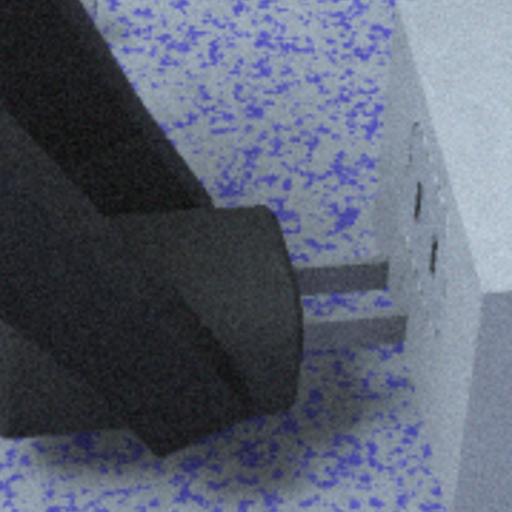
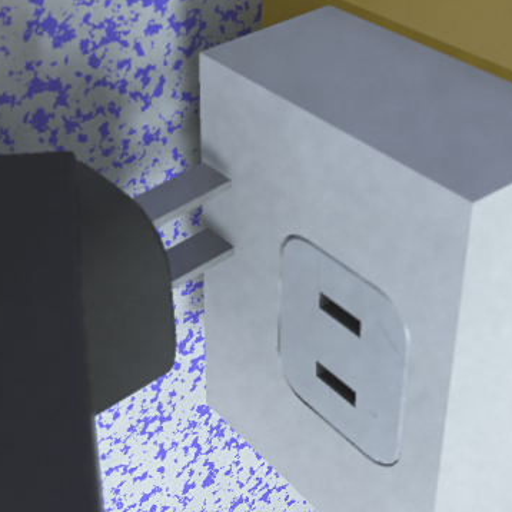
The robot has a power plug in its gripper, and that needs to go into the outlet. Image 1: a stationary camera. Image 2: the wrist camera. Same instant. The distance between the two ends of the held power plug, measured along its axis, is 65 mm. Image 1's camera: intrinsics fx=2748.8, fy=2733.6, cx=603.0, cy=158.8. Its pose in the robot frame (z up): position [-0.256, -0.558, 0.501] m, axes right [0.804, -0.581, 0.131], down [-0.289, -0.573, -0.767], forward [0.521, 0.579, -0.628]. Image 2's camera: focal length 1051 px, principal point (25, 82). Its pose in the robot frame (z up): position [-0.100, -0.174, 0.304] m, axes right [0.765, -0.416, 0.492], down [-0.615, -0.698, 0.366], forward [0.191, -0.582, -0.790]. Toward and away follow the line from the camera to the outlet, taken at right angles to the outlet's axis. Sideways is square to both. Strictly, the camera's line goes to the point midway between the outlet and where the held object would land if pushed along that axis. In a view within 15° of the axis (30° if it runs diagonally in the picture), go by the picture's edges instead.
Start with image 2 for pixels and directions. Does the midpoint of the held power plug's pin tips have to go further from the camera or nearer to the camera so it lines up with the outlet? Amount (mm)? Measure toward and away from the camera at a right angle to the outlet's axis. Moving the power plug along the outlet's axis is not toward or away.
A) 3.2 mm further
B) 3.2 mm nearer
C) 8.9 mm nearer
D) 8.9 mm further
C
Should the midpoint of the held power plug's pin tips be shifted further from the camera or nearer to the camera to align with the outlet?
Nearer
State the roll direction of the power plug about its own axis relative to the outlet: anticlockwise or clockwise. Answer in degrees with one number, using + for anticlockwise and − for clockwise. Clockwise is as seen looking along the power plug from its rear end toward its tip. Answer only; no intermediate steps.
-1
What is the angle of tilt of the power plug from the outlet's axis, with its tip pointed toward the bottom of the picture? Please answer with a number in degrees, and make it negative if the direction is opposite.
-4
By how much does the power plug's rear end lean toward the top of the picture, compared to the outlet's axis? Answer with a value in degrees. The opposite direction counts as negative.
-4
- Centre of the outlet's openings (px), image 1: (425, 228)
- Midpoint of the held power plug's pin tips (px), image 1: (396, 298)
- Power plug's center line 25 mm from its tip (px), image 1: (244, 311)
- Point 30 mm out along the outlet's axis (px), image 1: (231, 239)
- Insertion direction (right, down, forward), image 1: [0.96, -0.05, 0.26]
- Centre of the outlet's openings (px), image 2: (337, 349)
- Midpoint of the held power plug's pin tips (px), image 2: (221, 207)
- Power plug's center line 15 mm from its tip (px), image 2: (142, 249)
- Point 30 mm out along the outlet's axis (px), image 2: (162, 444)
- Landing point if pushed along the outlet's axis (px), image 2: (224, 206)
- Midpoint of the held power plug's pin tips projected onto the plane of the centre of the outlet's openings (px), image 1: (400, 298)
